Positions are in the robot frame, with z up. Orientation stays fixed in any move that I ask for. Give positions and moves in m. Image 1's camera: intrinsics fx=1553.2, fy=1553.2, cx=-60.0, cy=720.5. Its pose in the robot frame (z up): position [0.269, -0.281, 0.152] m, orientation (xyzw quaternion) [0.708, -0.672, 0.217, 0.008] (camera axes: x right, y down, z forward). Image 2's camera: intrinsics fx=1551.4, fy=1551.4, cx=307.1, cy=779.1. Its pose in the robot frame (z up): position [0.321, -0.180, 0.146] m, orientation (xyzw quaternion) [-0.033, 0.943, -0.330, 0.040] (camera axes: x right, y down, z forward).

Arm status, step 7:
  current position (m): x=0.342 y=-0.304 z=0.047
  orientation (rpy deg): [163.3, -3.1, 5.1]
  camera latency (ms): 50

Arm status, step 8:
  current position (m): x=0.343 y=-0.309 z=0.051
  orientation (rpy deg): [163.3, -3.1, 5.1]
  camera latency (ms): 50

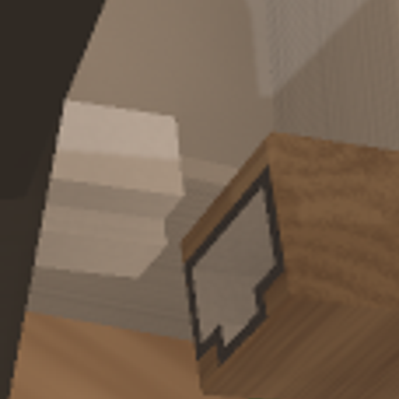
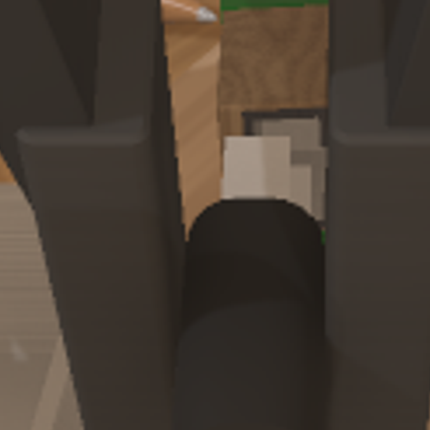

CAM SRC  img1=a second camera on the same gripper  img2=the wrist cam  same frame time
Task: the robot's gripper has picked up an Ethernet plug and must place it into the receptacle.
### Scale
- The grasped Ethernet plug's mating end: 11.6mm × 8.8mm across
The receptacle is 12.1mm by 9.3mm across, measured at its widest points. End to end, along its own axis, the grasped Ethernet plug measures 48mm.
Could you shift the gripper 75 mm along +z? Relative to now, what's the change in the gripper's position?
x=0.000 y=0.000 z=0.075
